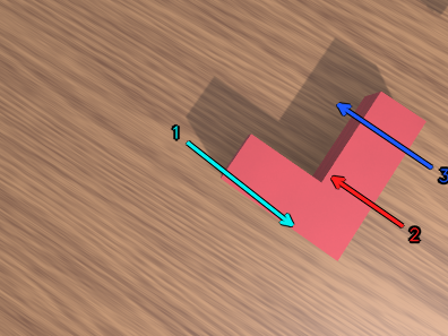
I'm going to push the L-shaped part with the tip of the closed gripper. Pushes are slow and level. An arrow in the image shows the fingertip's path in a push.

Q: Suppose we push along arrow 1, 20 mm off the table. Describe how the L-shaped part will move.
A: It slides, and turns counterclockwise by about 30° (seen from above).
